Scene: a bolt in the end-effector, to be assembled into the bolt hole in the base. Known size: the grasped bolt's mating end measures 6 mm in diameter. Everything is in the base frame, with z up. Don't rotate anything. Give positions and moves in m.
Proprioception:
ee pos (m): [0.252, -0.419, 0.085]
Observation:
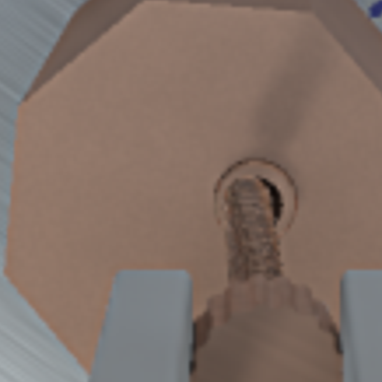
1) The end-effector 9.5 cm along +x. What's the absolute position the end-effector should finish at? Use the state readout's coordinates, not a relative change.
[0.347, -0.419, 0.085]
